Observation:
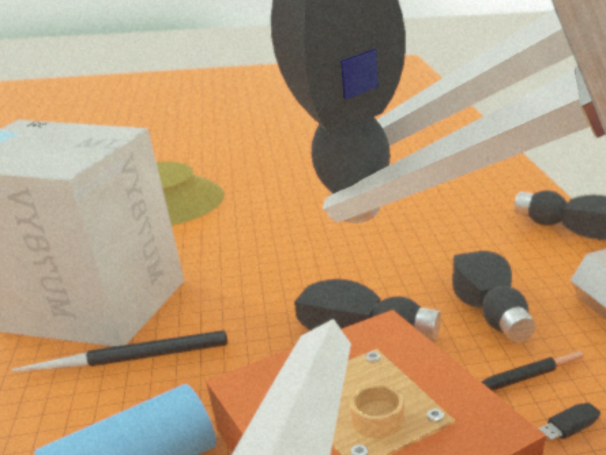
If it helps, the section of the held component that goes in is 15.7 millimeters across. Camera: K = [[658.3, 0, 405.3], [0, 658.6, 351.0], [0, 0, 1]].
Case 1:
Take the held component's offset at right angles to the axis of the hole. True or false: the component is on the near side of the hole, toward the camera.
False
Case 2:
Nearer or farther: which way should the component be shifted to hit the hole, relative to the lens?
Nearer
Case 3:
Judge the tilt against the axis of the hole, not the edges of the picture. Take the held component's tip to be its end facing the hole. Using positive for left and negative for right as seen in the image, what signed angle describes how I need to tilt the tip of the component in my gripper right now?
2°
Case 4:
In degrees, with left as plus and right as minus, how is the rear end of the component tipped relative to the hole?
+2°
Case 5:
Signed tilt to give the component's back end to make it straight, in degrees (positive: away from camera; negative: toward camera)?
+15°
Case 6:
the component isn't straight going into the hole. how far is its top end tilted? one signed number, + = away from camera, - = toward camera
-15°
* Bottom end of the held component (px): (356, 208)
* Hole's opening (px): (377, 400)
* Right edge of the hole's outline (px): (399, 399)
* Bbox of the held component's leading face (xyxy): [334, 193, 379, 223]
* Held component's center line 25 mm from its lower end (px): (349, 142)
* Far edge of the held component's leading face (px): (355, 193)
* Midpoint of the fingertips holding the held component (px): (334, 183)
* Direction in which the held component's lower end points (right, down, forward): [0.02, 0.62, 0.79]
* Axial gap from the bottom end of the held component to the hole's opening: 71.9 mm
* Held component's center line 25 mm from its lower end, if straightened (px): (352, 132)
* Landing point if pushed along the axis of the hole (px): (365, 378)
